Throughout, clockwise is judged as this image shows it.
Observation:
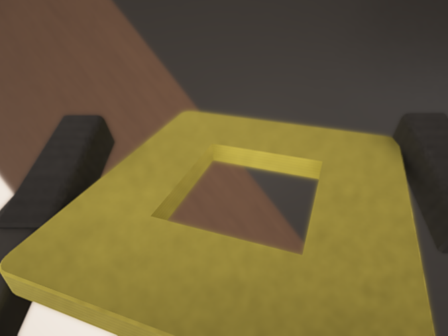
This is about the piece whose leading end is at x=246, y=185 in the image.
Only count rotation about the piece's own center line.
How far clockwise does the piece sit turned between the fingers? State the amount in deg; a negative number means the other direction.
+17.8

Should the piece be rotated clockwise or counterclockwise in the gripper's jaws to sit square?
Counterclockwise
